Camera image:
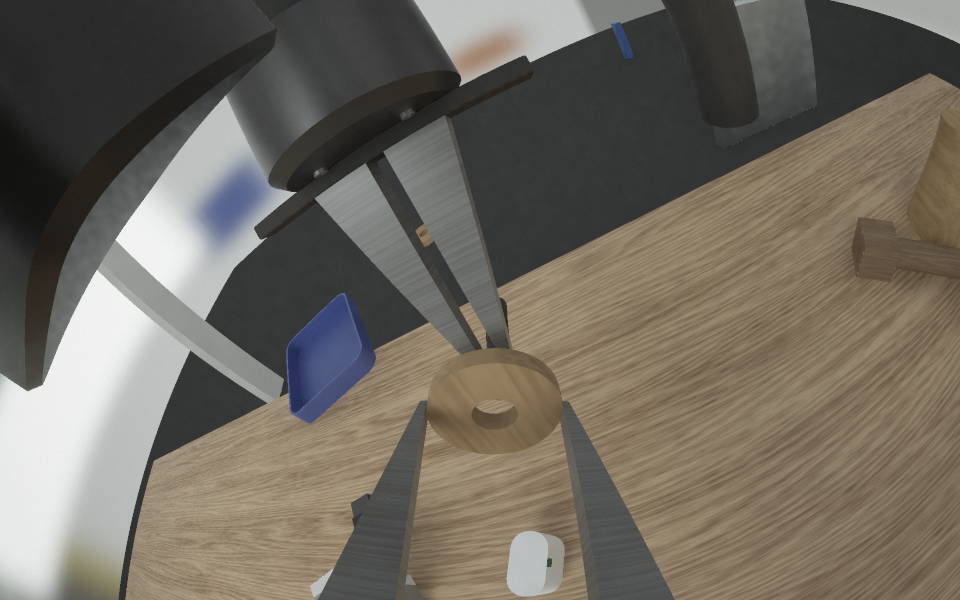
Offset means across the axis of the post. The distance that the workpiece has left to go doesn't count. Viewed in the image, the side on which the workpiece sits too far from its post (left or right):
Left
